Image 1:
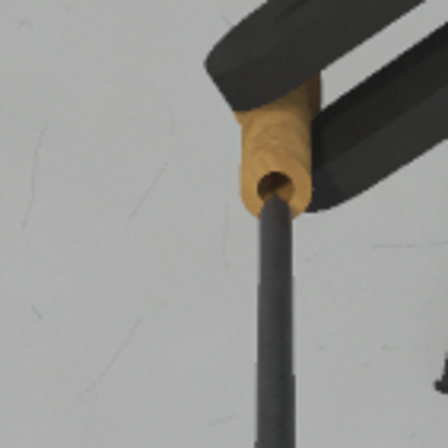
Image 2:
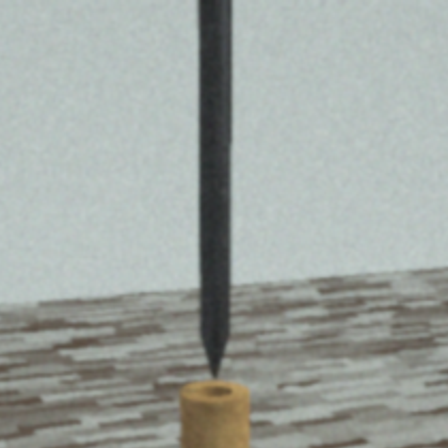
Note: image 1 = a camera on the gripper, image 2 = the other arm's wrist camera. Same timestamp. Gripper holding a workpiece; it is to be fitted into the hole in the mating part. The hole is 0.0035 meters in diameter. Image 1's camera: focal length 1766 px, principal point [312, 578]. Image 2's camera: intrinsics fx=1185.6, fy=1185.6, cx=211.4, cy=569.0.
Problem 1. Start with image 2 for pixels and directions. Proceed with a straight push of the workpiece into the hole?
Yes. It's lined up and straight, so guide it straight in.
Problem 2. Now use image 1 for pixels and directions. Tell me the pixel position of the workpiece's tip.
[275, 195]
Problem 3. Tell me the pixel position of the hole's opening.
[275, 189]
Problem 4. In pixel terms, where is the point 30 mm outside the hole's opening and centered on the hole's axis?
[275, 343]
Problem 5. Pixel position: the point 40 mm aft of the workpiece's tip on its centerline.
[275, 415]
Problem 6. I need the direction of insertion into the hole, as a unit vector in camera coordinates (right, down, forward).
[-0.02, -0.58, 0.81]
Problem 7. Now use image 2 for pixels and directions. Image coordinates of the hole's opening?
[214, 391]
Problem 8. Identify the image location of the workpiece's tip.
[214, 378]
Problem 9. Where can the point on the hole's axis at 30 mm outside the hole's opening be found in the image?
[215, 47]
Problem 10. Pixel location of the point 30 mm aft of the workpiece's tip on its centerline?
[215, 30]
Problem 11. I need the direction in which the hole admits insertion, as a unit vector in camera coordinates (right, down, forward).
[0.00, 0.90, 0.43]
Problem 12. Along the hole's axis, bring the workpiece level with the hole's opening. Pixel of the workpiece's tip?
[214, 391]
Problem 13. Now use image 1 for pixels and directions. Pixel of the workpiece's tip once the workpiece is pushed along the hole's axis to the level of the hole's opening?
[275, 189]
